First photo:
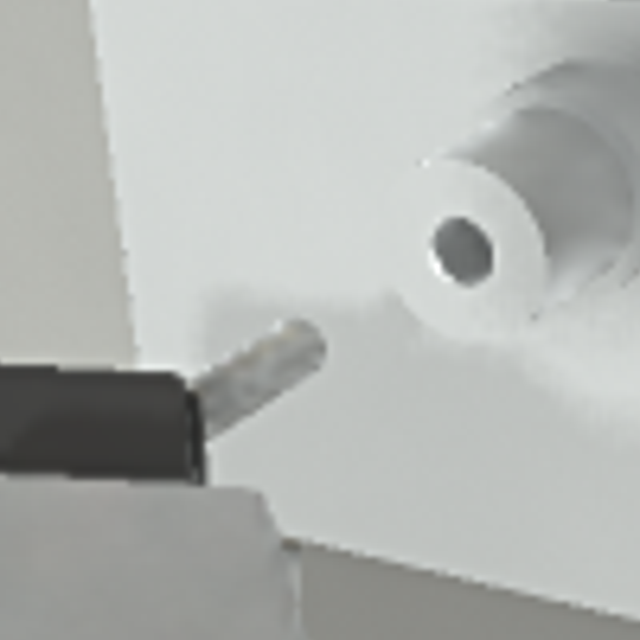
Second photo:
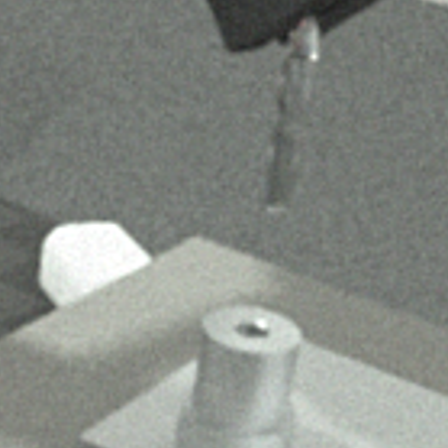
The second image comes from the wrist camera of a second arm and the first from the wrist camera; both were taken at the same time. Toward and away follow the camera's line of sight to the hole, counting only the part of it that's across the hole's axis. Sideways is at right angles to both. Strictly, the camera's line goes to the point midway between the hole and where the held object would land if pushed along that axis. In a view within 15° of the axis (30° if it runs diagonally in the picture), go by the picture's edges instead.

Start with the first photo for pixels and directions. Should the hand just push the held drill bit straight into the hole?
Yes. It's lined up and straight, so slide it straight in.
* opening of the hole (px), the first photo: (460, 252)
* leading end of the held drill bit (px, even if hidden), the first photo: (305, 343)
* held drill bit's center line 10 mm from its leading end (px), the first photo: (237, 386)
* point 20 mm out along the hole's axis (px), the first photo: (339, 327)
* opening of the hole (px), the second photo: (252, 329)
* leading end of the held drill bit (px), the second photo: (274, 206)
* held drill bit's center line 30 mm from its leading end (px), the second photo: (303, 38)
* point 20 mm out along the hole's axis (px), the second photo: (269, 229)
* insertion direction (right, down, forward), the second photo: [-0.10, 0.88, 0.47]
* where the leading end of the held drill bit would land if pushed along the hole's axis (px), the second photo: (253, 330)
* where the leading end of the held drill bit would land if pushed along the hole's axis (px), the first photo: (457, 249)

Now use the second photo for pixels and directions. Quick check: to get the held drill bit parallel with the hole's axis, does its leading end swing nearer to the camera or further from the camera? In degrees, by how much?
0°
